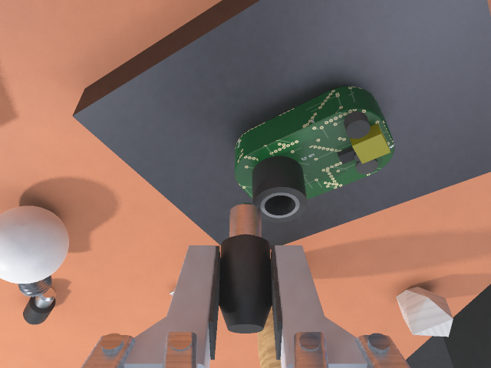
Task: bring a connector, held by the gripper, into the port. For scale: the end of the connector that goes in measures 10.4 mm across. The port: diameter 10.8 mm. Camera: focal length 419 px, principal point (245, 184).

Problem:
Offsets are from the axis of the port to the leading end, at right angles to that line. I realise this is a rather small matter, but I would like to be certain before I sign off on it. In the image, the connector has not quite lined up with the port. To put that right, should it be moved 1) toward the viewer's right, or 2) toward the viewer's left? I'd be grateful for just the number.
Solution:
1

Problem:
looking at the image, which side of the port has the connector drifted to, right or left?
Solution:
left

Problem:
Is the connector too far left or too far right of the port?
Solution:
left

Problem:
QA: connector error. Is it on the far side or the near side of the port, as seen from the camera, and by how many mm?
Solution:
Near side, 2.8 mm

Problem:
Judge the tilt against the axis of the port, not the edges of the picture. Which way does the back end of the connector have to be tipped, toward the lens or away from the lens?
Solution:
Toward the lens

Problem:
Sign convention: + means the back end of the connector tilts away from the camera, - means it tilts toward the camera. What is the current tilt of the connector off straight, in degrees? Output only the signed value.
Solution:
+10
